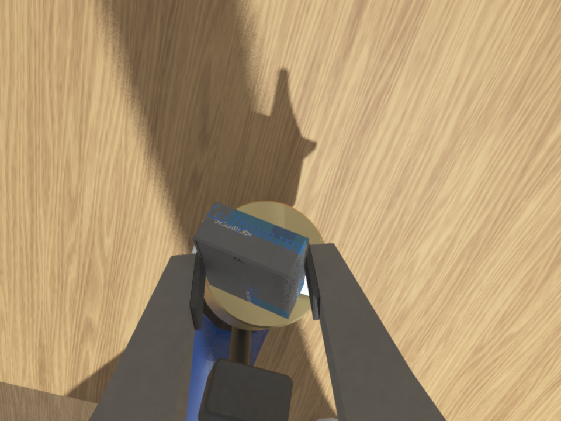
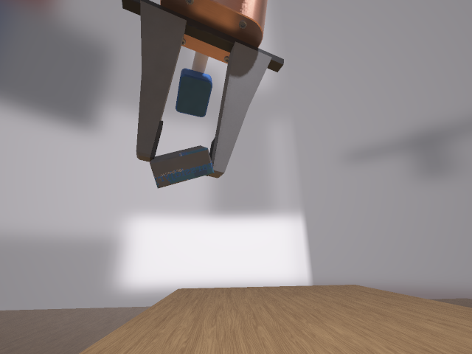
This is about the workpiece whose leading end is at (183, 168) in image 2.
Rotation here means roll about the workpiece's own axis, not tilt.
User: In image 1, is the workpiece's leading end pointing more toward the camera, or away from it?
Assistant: away
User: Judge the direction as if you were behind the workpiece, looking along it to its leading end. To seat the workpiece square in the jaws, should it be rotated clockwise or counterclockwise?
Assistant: counterclockwise
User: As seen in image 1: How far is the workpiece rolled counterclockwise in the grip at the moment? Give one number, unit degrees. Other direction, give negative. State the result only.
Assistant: -29
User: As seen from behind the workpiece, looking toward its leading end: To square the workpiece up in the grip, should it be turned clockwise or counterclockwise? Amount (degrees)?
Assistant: 29 degrees counterclockwise
